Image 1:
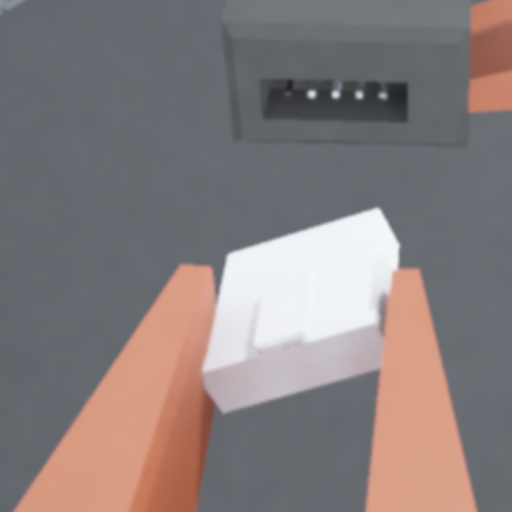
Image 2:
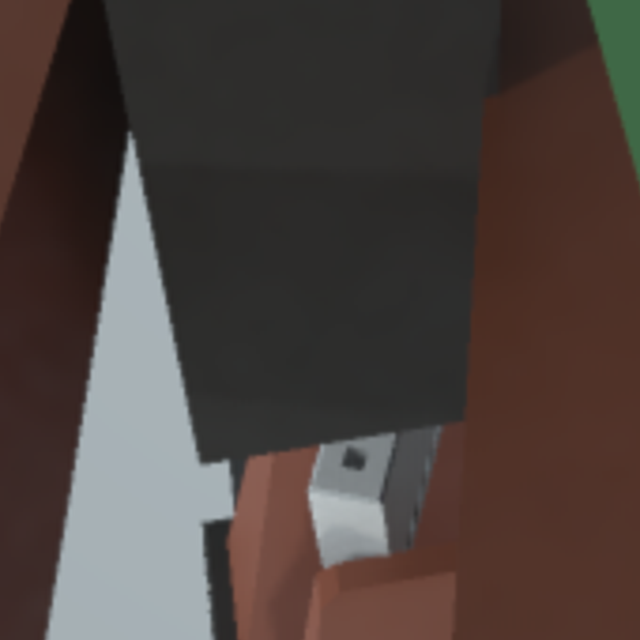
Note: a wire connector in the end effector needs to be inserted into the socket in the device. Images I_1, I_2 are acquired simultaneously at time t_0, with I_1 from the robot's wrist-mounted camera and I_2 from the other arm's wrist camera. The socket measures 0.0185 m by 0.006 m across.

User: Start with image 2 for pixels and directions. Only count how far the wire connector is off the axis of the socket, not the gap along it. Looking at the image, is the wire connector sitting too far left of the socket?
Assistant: No
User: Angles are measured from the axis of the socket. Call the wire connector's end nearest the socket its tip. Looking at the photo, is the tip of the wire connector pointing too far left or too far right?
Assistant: It's pointing too far left.
